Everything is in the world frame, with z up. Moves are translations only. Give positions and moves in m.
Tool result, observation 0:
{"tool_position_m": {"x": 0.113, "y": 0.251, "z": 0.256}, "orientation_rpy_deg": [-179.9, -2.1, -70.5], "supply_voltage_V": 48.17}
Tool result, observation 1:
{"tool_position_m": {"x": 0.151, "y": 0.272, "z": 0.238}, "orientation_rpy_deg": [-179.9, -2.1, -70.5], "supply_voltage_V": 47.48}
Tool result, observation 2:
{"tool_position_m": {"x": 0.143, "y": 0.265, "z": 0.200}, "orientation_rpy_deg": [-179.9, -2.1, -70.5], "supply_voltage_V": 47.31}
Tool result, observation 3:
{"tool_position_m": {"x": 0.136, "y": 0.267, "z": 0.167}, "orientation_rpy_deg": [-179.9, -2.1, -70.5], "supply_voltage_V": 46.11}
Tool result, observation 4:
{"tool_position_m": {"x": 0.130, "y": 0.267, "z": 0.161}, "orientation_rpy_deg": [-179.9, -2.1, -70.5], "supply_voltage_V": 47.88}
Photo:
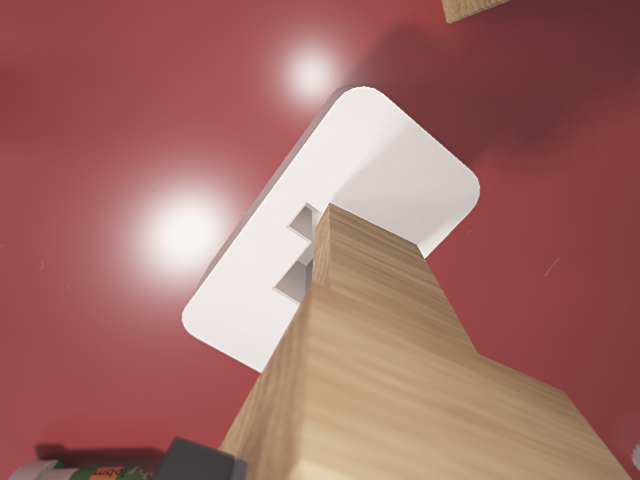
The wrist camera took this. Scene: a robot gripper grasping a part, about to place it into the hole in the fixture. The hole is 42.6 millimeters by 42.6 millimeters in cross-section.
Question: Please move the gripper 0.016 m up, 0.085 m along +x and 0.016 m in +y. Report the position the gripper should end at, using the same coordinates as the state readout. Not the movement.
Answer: {"x": 0.215, "y": 0.283, "z": 0.177}
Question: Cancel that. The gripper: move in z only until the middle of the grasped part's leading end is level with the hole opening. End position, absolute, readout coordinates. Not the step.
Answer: {"x": 0.130, "y": 0.267, "z": 0.156}
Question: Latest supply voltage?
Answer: 47.88 V
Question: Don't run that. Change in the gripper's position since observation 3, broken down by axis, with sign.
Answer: {"x": -0.006, "y": 0.000, "z": -0.006}
